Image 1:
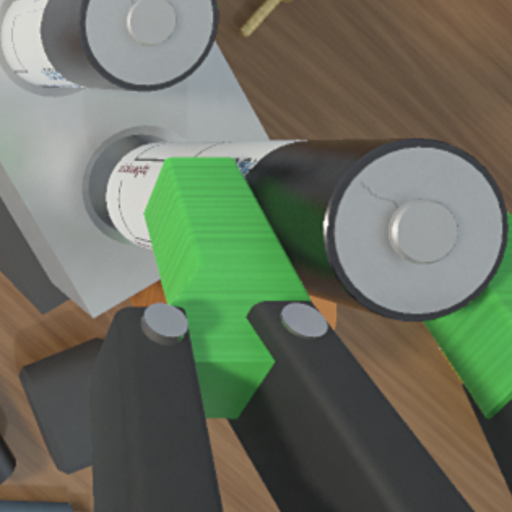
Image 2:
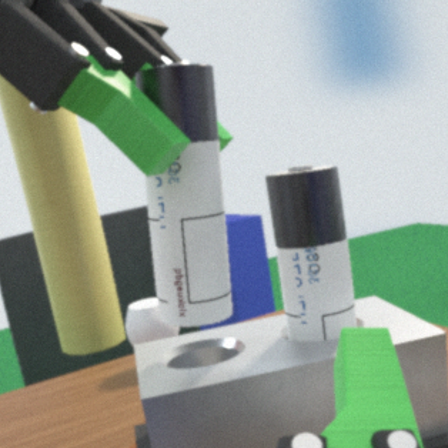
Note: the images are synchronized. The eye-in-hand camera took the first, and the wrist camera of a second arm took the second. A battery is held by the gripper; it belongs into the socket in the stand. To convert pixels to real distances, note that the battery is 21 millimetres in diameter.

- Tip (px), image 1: (159, 195)
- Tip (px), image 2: (195, 316)
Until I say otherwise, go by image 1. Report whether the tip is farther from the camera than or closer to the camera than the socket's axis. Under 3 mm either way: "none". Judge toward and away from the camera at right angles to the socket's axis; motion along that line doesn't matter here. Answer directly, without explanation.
none
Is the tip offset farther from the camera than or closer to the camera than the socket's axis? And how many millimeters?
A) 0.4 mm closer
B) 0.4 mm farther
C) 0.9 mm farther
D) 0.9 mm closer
D
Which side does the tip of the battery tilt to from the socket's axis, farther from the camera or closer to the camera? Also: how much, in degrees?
Farther, 2 degrees
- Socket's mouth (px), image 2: (201, 352)
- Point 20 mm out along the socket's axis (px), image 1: (185, 201)
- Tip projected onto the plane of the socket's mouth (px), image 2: (202, 351)
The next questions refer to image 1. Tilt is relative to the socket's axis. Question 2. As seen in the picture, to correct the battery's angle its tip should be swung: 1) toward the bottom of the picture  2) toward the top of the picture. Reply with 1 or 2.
2
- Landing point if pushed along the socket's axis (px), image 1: (137, 188)
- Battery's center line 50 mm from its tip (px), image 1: (312, 216)
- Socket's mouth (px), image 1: (142, 186)
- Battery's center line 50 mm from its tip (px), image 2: (180, 140)
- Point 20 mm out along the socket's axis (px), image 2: (190, 286)
